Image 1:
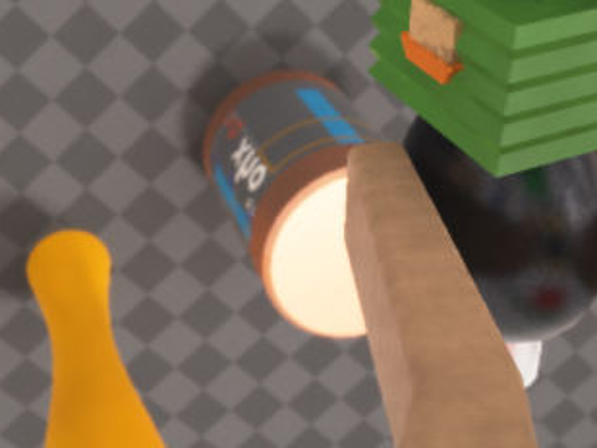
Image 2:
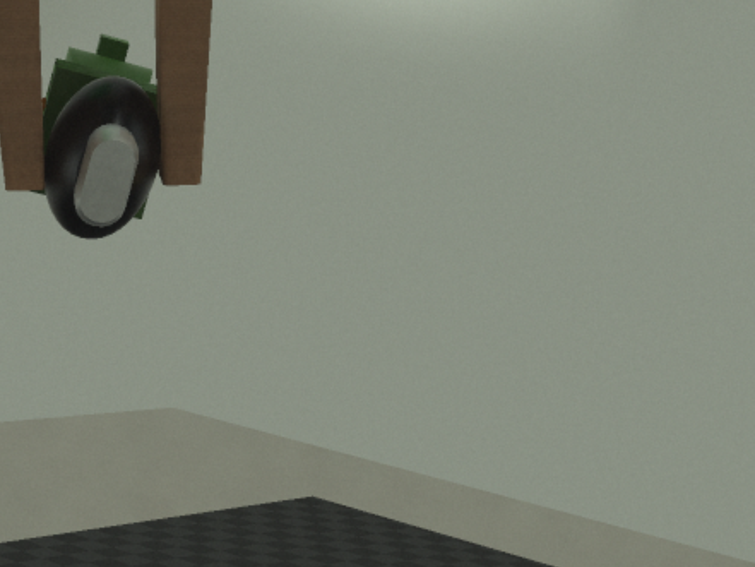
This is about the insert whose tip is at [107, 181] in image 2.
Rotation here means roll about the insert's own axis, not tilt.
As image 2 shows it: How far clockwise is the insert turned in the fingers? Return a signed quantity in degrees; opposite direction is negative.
+17
